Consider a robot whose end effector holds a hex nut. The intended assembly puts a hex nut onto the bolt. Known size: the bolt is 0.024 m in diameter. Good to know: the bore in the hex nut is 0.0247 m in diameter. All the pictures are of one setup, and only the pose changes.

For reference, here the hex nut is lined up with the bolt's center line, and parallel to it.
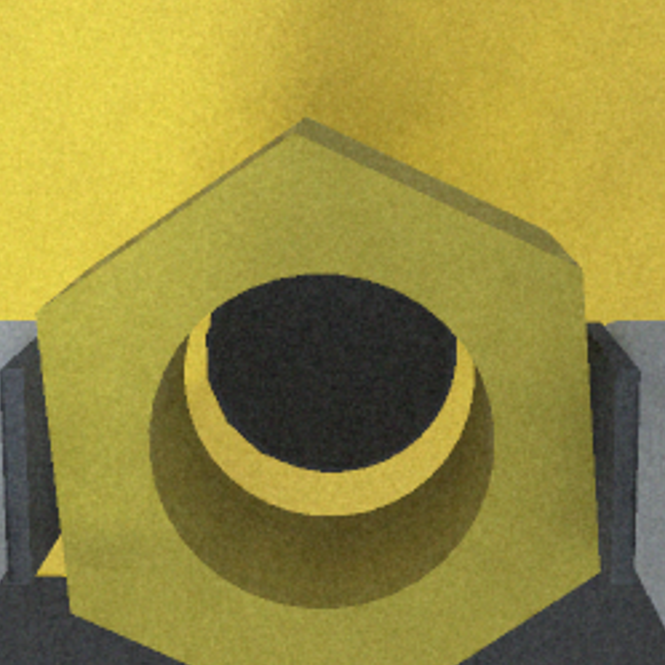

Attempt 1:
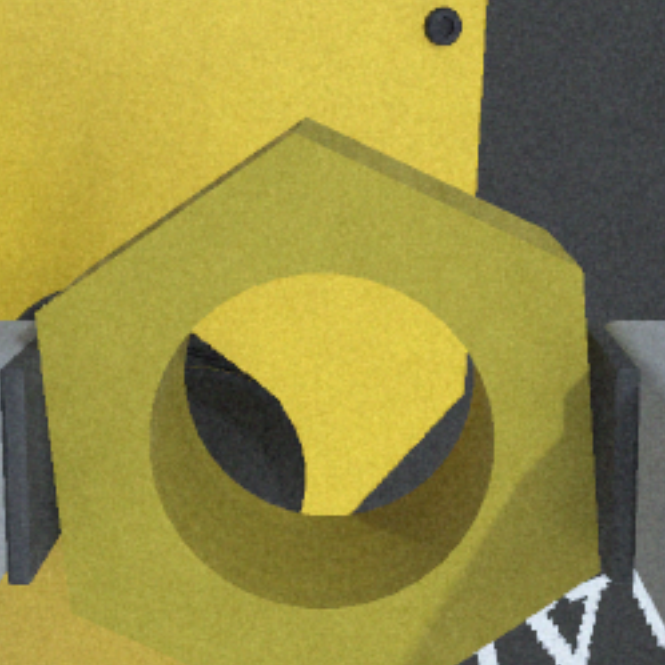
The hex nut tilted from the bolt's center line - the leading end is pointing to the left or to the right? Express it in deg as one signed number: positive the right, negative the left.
22
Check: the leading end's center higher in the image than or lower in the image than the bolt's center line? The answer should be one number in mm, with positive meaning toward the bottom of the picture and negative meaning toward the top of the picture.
-13
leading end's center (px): (329, 377)
